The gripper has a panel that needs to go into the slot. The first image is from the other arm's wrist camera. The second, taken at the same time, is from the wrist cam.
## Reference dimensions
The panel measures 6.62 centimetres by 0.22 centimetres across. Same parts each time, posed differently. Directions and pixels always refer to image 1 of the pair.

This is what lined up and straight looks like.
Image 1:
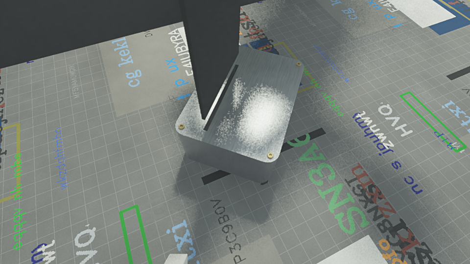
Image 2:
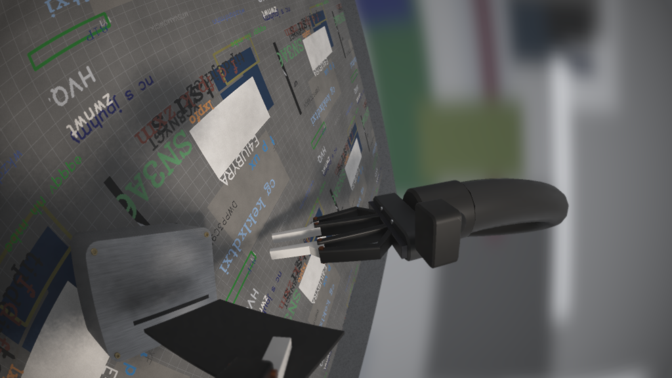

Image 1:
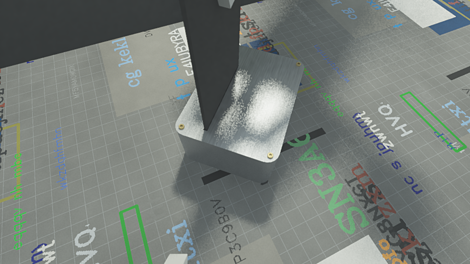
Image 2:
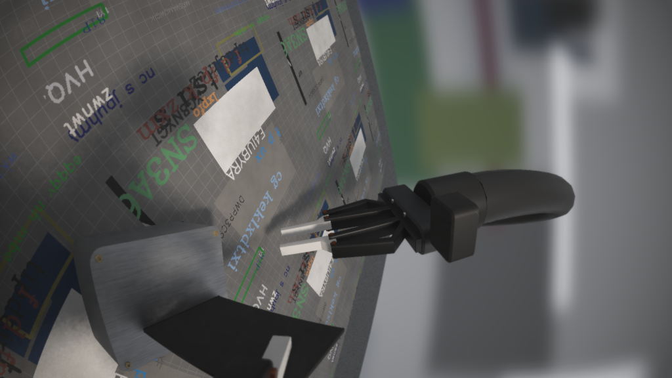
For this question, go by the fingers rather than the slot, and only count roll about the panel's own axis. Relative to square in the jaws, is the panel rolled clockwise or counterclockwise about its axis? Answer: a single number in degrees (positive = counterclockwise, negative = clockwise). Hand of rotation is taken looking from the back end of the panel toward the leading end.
2
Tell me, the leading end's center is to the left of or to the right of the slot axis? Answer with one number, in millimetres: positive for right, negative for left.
0.2
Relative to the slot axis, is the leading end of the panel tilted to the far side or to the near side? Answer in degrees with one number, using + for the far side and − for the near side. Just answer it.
0
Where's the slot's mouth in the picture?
(222, 94)

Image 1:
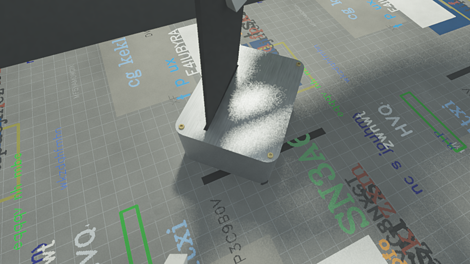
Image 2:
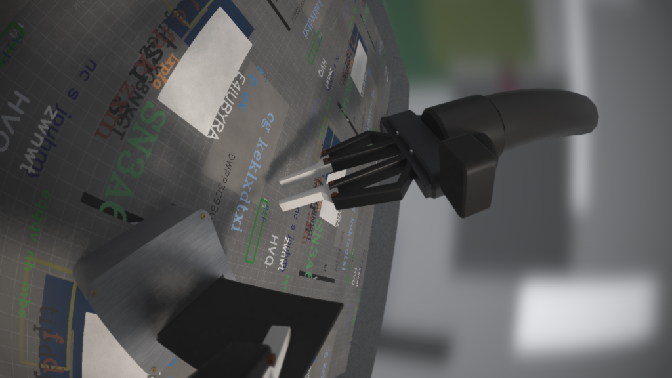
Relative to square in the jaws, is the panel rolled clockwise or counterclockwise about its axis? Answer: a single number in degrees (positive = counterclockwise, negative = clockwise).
25
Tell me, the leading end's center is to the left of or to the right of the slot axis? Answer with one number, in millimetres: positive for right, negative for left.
0.8
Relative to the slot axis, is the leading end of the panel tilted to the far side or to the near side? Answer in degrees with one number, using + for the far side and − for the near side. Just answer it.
2
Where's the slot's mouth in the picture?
(222, 94)

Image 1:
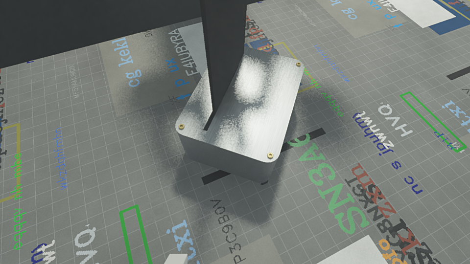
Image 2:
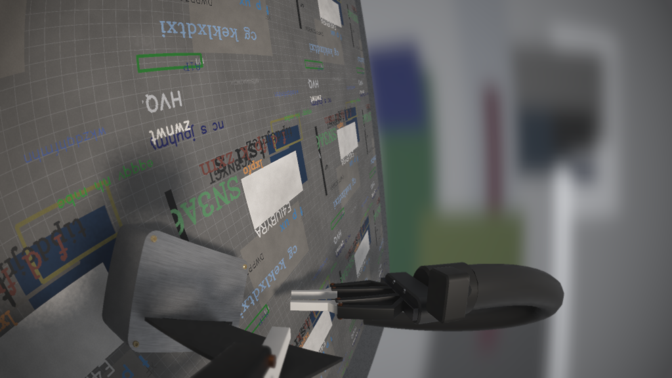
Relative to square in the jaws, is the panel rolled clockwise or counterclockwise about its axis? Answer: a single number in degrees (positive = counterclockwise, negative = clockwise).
-22
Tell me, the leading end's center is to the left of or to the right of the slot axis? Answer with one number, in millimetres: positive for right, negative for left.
5.8
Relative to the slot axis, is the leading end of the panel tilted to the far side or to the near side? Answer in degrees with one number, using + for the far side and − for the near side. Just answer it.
0
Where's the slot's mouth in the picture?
(222, 94)

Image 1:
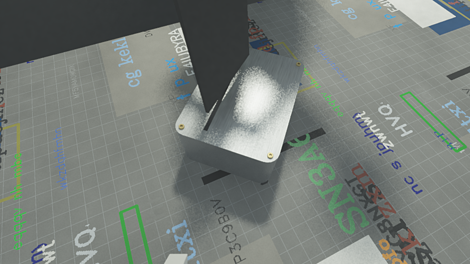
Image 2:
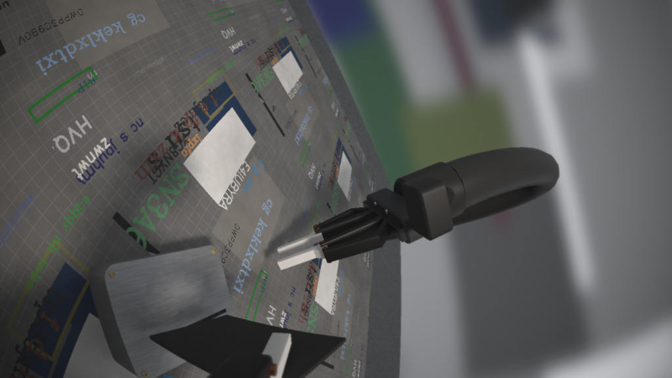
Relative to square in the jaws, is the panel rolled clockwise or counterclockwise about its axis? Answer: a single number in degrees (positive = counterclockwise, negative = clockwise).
-6
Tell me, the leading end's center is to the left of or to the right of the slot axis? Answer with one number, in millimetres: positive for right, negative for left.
5.5
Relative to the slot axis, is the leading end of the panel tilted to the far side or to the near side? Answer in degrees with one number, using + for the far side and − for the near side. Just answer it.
-5
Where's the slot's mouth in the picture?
(222, 94)
